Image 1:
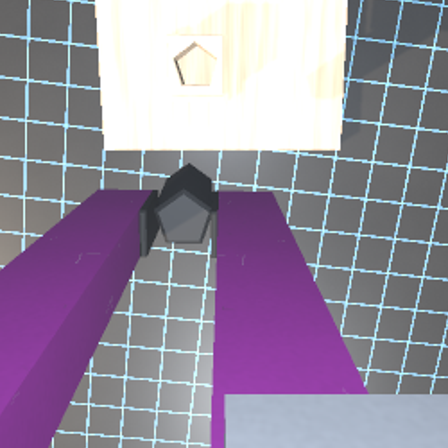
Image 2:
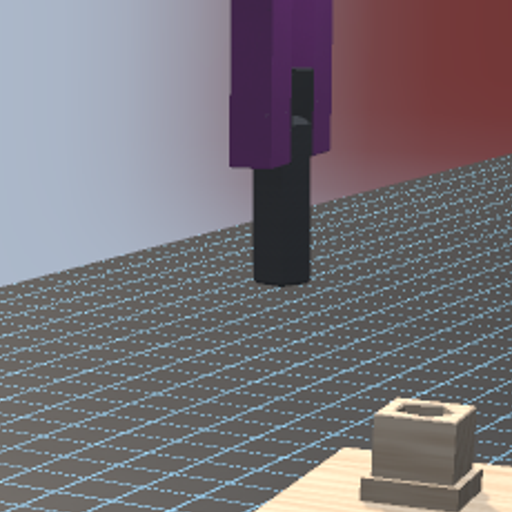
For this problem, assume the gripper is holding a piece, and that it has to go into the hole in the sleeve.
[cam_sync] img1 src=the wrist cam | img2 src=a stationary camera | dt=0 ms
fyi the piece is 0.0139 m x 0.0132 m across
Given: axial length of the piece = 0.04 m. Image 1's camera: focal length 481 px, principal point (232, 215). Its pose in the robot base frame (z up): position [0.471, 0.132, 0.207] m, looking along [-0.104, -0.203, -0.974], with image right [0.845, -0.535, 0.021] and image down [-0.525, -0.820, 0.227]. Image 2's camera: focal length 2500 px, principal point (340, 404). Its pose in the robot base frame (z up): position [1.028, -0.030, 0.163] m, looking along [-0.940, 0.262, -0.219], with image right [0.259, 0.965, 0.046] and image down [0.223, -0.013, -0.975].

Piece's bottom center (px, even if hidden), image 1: (189, 185)
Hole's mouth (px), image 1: (195, 65)
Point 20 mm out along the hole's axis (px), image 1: (191, 60)
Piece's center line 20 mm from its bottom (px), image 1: (186, 200)
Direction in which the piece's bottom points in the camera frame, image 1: [-0.05, -0.26, 0.96]
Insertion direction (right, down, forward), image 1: [-0.02, -0.23, 0.97]
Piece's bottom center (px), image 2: (282, 282)
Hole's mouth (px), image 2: (426, 409)
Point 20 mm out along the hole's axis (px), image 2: (430, 327)
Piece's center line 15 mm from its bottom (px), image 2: (282, 220)
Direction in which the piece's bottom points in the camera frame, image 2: [0.00, 0.97, 0.24]
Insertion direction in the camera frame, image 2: [-0.05, 0.97, 0.22]
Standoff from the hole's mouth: 27 mm
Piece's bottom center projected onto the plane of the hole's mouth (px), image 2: (277, 391)
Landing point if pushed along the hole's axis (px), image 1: (194, 173)
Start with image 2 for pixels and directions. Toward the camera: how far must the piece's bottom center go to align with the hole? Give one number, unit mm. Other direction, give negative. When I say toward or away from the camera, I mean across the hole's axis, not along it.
12
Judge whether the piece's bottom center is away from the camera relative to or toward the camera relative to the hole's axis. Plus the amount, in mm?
Away, 12 mm
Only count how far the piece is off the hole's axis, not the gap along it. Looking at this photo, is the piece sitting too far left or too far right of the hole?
It's sitting too far left.
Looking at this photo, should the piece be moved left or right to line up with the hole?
It should be moved right.
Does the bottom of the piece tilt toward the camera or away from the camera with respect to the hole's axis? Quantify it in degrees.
Away, 1°
